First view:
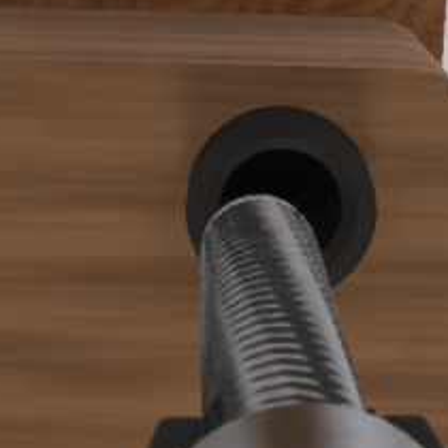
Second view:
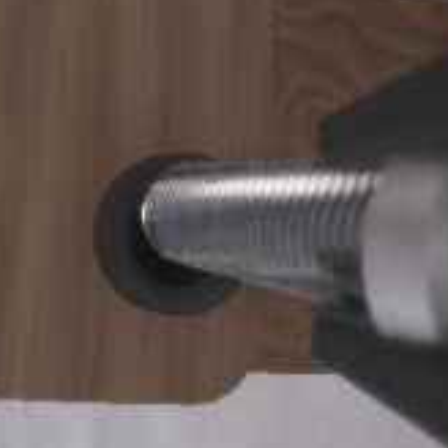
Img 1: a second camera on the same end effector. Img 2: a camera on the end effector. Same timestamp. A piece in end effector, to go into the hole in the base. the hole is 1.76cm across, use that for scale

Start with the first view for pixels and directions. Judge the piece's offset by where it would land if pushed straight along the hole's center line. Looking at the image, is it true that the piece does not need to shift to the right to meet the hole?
No

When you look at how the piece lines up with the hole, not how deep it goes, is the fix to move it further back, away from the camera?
No

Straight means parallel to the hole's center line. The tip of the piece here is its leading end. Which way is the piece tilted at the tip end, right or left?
Left

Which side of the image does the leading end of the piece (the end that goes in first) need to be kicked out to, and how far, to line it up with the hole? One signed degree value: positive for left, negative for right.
-2°
